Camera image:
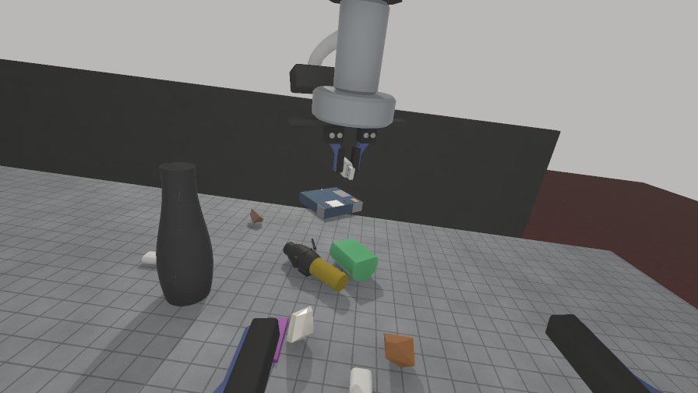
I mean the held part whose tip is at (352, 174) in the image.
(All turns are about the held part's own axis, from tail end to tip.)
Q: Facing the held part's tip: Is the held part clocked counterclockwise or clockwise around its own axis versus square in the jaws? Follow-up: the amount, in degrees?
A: clockwise, 6°
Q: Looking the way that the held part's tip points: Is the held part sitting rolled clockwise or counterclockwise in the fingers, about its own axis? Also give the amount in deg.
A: counterclockwise, 6°
